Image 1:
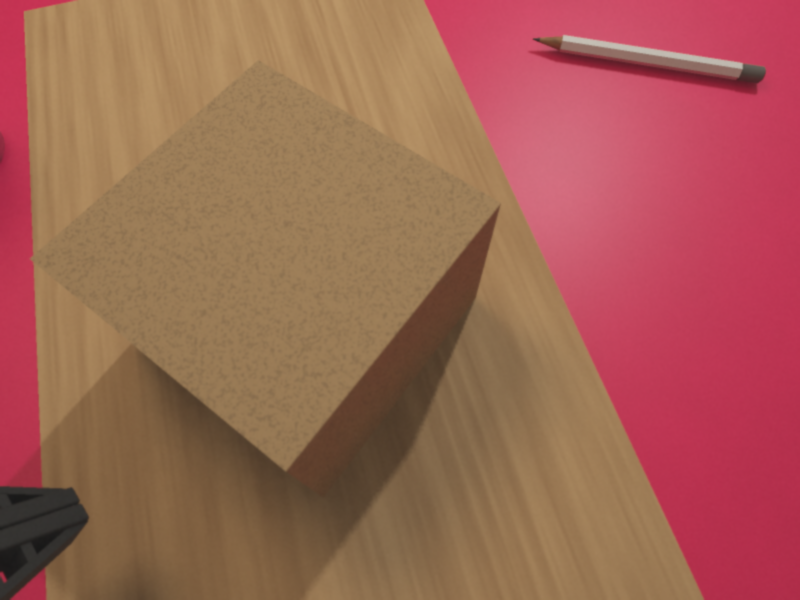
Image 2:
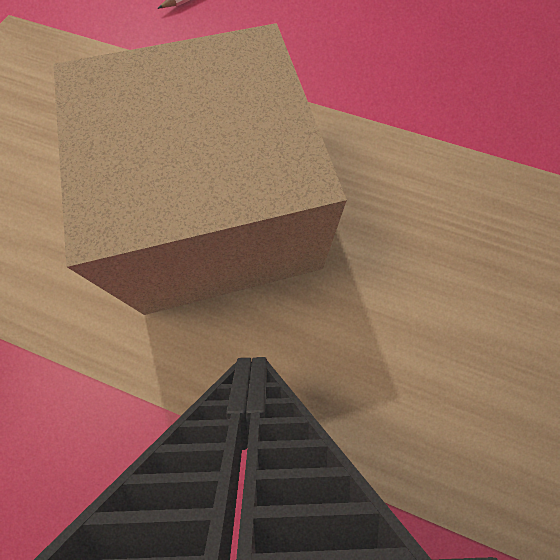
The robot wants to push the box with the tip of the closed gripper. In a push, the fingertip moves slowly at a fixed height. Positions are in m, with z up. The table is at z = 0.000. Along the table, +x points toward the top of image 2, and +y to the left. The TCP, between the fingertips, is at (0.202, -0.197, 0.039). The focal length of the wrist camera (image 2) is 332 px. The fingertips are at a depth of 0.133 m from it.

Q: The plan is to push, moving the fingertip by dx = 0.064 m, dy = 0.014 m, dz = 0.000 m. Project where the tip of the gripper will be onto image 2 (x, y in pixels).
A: (226, 229)

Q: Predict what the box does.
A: It slides along with almost no turn.
